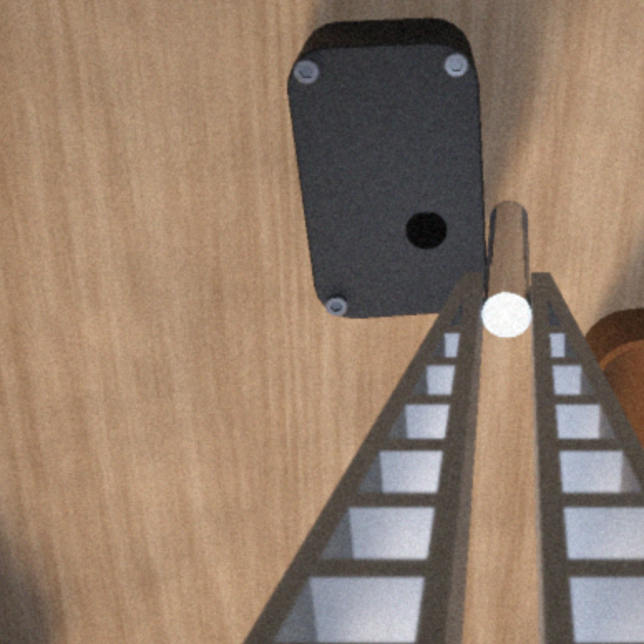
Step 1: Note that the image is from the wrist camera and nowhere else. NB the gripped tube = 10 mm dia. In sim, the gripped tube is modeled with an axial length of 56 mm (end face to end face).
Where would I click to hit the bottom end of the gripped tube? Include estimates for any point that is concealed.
(509, 217)
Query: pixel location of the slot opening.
(426, 230)
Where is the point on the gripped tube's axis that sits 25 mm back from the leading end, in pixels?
(508, 255)
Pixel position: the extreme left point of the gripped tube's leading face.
(491, 219)
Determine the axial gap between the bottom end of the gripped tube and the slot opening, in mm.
2
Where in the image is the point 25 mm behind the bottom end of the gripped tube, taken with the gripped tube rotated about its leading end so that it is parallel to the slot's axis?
(518, 258)
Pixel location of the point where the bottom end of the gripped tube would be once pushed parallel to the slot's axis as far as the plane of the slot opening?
(508, 214)
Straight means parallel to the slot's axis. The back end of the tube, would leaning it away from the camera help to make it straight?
Yes
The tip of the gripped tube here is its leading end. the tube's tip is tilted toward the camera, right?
no
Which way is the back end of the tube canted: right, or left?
It's canted left.
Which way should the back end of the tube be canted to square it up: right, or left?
It should be canted right.
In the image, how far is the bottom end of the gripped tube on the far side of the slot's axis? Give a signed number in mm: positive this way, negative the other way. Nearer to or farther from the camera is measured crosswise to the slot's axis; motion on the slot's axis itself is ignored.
-2
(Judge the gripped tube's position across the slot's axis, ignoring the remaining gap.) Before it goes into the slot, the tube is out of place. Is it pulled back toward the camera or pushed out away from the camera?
Pulled back
